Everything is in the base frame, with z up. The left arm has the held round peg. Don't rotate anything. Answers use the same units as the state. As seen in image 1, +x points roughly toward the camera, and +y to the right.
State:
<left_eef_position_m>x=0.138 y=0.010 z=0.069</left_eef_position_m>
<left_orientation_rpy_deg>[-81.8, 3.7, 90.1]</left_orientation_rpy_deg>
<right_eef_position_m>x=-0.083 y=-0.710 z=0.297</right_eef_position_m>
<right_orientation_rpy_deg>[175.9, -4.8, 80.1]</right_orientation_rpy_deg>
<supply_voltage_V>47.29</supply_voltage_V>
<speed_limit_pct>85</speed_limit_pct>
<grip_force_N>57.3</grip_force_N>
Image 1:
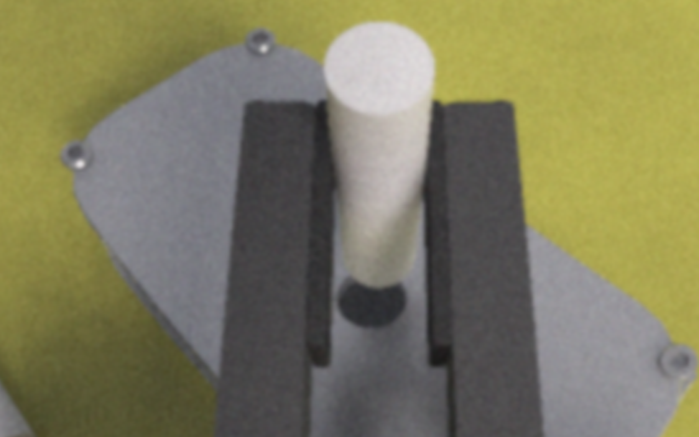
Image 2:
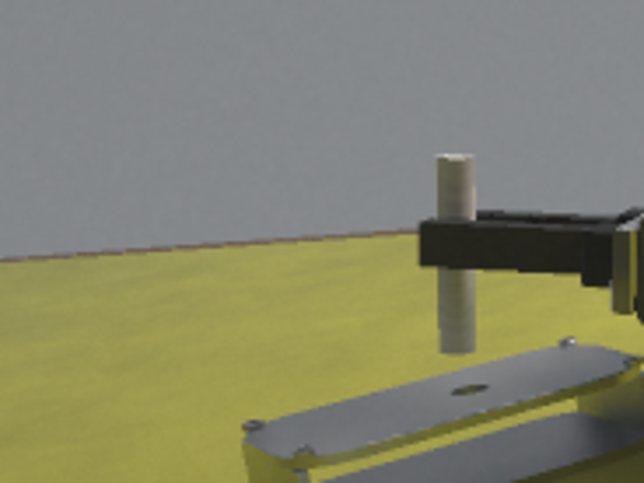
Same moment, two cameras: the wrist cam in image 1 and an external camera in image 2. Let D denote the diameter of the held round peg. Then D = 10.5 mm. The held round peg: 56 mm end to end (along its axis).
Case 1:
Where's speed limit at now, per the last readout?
85%
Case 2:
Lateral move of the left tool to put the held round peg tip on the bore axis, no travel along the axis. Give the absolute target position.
x=0.140 y=0.008 z=0.069
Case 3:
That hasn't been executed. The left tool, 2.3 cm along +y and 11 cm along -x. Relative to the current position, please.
x=-0.110 y=0.023 z=0.000
